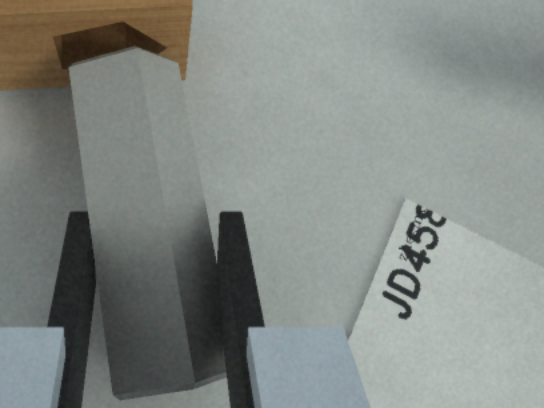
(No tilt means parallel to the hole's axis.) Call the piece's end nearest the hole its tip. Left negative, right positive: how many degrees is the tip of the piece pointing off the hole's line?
-6.3°
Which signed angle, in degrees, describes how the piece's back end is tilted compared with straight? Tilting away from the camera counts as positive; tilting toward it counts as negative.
+4.9°
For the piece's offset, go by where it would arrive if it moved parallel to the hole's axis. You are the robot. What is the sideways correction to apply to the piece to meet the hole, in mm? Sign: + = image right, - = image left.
-2.8 mm
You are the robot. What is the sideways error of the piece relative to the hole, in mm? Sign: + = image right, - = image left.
+2.8 mm
